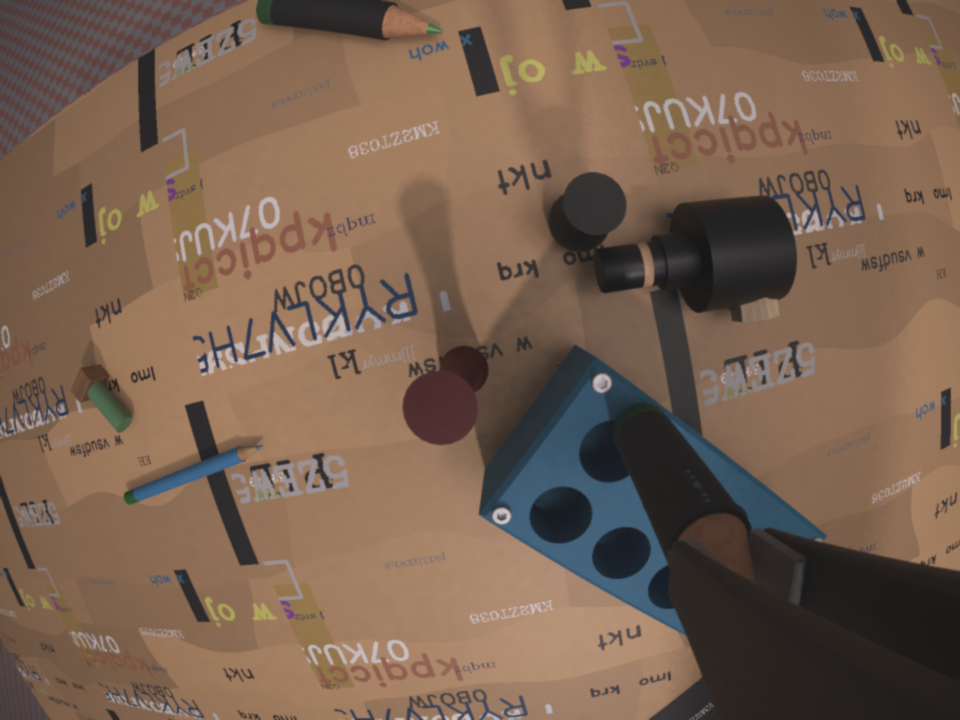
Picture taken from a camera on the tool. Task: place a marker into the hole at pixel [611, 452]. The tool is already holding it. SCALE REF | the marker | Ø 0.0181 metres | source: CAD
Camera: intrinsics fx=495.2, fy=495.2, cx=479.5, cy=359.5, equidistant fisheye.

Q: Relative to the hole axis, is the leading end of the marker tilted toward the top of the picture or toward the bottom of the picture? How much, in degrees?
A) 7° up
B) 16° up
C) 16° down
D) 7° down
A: A
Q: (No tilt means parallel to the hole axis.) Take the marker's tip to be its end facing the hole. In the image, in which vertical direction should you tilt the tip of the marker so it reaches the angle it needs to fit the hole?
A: Down
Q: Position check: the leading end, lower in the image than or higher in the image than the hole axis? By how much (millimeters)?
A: Higher, 7.6 mm
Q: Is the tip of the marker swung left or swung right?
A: It's swung right.
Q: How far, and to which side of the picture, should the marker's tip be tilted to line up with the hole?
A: 2° to the left
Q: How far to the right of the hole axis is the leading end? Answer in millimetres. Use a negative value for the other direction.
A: 8.8
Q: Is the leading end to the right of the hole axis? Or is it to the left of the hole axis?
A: Right
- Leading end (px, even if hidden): (640, 429)
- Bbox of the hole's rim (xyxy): [579, 420, 642, 482]
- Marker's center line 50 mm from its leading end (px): (688, 508)
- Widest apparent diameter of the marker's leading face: 51 px
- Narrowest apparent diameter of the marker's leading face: 46 px
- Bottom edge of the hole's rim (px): (609, 482)
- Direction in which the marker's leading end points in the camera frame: [0.08, -0.22, 0.97]
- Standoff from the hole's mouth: 1.1 mm
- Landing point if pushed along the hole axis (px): (639, 428)
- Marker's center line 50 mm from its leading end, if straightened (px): (698, 484)
